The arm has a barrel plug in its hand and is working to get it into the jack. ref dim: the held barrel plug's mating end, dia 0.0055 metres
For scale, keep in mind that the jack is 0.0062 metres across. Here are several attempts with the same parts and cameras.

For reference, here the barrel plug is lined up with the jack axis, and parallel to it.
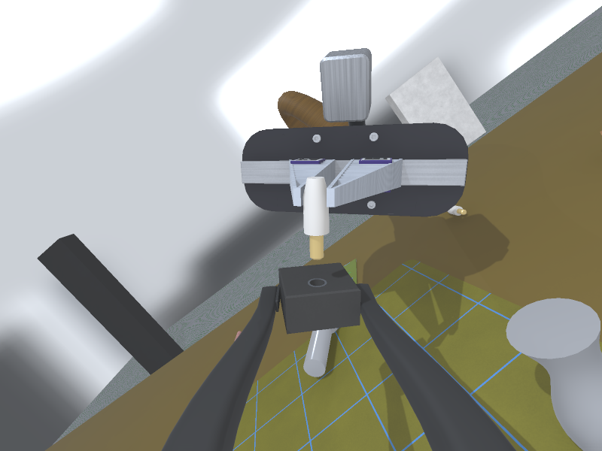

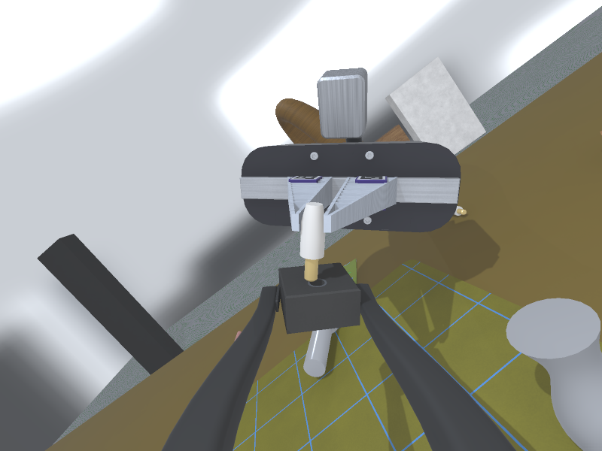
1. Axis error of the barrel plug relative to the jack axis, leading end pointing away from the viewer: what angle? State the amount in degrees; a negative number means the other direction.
0

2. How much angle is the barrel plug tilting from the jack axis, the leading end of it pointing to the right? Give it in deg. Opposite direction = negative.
-4

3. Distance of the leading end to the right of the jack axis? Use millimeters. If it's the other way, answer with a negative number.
-2.6
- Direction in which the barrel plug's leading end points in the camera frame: [-0.04, 0.96, 0.28]

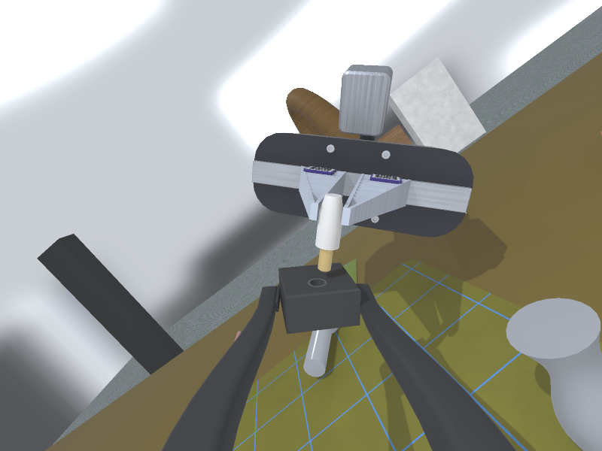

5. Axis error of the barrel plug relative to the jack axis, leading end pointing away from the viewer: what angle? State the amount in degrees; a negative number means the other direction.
1

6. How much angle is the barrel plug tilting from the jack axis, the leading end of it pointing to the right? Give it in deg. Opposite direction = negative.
-7

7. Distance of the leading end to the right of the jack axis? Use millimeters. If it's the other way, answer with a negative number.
2.8
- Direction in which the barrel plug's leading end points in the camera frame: [-0.09, 0.95, 0.29]

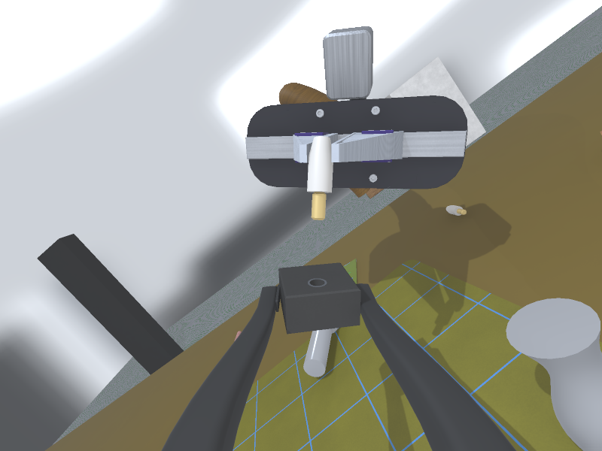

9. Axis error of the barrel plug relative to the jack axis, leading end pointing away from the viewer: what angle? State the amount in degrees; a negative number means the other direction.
-13

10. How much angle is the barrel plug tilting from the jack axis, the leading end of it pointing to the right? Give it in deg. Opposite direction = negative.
-4

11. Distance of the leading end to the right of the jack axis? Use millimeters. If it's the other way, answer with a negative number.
0.7
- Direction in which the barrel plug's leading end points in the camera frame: [-0.04, 1.00, 0.05]

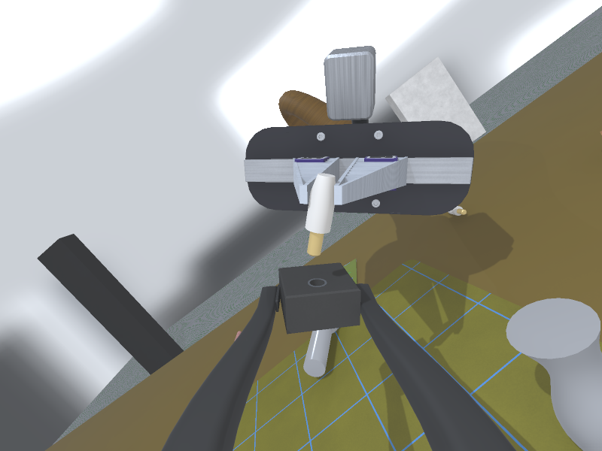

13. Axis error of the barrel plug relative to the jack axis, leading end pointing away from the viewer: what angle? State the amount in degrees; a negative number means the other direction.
3

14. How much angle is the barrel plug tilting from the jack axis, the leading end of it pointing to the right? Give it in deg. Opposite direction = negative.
-9

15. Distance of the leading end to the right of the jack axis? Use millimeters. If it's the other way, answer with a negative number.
-1.3
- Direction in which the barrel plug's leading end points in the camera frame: [-0.13, 0.93, 0.33]

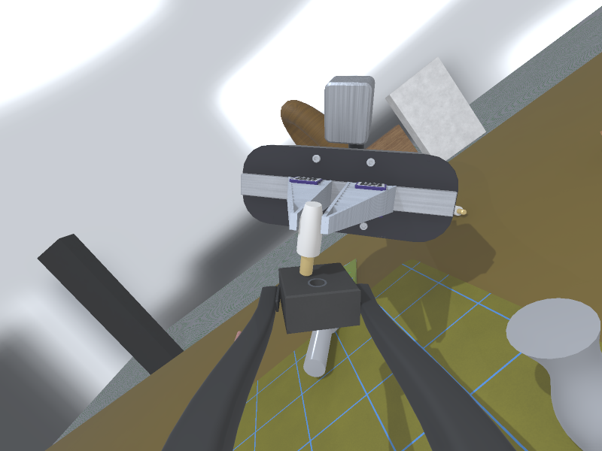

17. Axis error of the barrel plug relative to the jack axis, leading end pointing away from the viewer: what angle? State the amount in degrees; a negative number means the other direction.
8

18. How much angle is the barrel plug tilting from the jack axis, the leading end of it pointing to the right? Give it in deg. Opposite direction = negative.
-7

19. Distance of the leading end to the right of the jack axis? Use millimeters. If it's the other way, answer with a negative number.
-4.7
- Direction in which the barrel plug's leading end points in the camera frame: [-0.09, 0.91, 0.40]

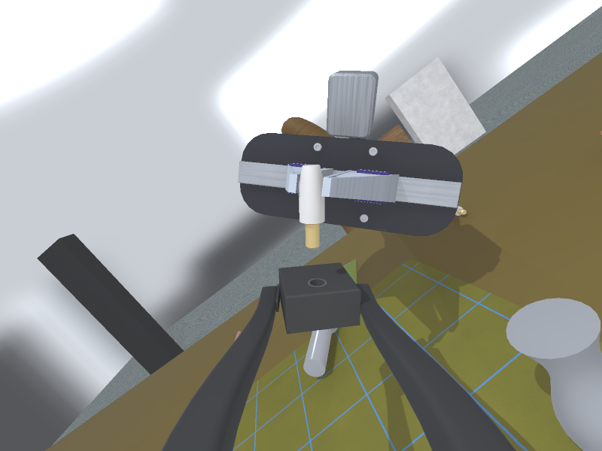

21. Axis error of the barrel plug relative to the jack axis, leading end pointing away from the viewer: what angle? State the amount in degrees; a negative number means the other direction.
0

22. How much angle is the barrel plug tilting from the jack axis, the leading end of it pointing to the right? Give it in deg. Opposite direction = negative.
0

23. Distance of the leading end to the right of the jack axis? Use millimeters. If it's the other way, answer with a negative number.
-1.6
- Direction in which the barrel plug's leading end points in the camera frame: [0.03, 0.96, 0.27]

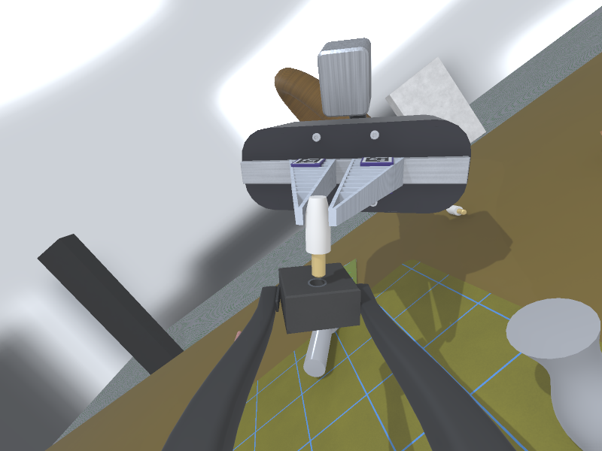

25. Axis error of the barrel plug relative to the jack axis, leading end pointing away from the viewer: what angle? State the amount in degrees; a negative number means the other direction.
0

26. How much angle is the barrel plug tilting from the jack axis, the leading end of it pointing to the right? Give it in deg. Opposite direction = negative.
0

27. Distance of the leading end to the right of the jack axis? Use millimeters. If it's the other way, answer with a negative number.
0.6
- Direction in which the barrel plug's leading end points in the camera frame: [0.03, 0.96, 0.27]
